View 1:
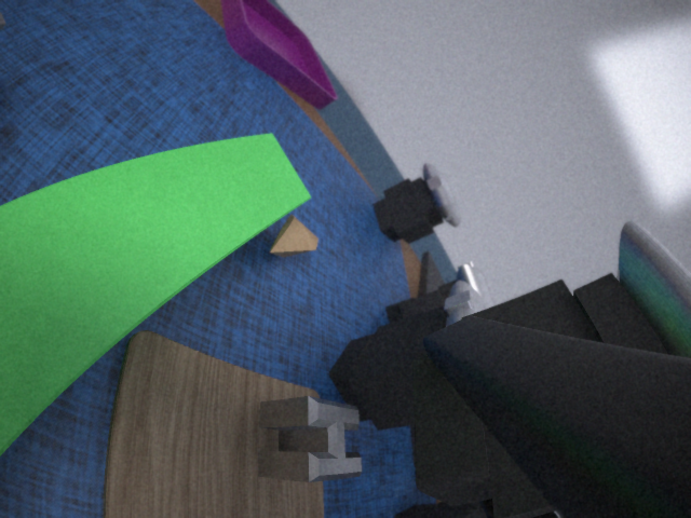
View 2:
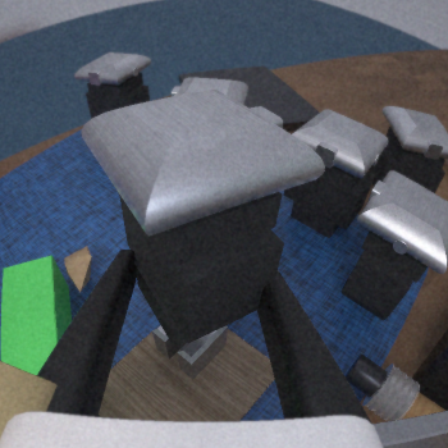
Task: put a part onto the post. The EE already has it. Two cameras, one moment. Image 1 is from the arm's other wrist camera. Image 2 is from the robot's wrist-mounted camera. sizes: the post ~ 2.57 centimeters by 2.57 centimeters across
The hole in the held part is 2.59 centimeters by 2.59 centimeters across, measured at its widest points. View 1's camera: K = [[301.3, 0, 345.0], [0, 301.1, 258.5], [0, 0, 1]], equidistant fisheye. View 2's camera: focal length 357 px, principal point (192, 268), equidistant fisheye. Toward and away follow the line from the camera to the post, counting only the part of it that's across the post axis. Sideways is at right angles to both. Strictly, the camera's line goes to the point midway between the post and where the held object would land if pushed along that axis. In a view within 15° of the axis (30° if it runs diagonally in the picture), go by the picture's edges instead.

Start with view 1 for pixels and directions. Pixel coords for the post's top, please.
(341, 440)

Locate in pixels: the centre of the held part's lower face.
(434, 439)

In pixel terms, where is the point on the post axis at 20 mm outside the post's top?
(400, 433)

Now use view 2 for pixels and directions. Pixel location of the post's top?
(189, 327)

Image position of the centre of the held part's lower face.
(192, 296)

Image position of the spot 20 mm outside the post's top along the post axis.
(187, 304)

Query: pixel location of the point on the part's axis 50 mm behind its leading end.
(193, 192)

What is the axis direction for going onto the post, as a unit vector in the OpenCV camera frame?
[0.03, 0.60, 0.80]

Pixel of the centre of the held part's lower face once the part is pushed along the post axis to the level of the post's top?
(194, 330)

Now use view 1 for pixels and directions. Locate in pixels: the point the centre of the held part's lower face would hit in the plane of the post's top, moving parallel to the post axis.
(341, 449)

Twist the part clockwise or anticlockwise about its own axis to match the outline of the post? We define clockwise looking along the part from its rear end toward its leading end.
anticlockwise

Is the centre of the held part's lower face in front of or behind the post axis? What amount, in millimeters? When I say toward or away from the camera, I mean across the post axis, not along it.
in front, 0.2 mm

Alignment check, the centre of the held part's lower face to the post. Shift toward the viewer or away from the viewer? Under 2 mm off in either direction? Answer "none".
none

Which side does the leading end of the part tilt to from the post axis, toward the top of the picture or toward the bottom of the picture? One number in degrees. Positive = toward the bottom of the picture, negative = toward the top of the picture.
1

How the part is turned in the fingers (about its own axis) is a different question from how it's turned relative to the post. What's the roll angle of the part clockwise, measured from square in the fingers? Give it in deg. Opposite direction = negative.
-29

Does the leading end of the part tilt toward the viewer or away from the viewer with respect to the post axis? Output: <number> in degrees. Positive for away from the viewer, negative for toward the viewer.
-5

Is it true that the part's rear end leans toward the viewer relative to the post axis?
no

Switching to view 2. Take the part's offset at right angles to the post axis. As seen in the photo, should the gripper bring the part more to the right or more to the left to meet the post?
It should bring it more to the left.
